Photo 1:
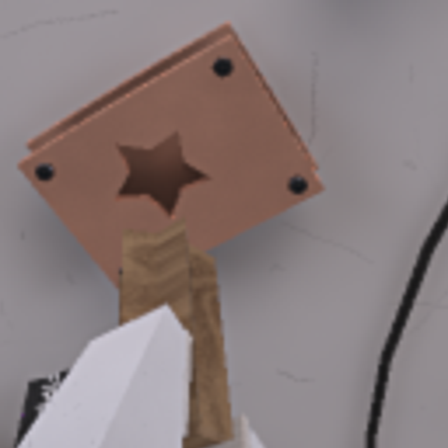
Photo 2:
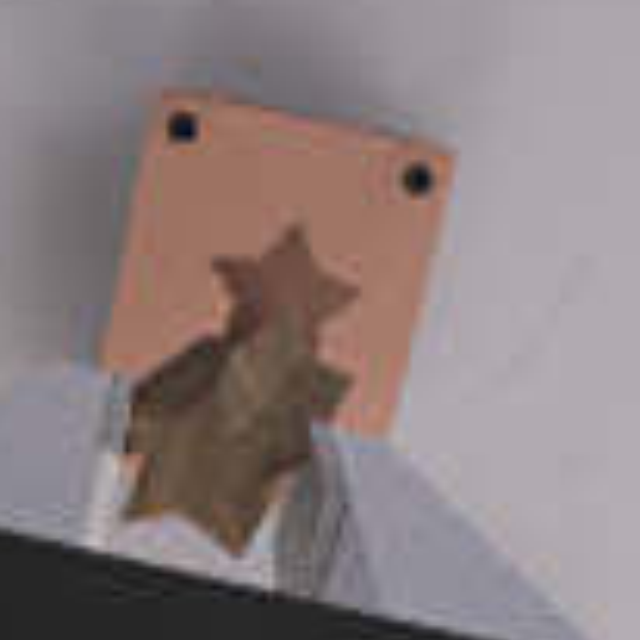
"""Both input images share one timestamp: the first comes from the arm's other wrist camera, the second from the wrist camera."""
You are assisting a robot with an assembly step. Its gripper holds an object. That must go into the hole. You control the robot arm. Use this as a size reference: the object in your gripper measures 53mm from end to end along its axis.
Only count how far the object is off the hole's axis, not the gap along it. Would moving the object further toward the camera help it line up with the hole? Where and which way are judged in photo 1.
No
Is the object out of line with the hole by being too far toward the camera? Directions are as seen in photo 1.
Yes
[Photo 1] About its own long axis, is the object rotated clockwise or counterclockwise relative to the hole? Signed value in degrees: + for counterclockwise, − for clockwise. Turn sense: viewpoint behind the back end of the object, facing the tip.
-2
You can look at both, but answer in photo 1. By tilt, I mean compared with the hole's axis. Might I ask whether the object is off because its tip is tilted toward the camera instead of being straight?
Yes
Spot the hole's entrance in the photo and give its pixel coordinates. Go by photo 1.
(158, 175)
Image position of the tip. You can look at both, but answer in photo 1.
(163, 251)
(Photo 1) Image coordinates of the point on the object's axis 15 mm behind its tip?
(164, 297)
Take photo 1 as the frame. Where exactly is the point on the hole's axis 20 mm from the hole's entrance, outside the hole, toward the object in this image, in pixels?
(155, 210)
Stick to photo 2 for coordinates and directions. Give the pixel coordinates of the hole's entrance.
(280, 299)
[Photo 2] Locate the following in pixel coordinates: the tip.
(274, 379)
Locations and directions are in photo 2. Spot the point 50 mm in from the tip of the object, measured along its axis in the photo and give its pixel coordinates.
(202, 459)
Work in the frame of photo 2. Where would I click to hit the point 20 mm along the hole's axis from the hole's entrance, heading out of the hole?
(279, 322)
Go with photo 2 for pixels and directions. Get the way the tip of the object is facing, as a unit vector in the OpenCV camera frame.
[0.19, -0.25, 0.95]
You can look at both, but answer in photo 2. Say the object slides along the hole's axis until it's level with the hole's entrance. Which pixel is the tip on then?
(278, 319)
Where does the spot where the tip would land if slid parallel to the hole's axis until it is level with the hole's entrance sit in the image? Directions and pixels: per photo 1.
(168, 168)
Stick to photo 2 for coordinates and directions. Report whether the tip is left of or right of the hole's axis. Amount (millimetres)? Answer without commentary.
0 mm
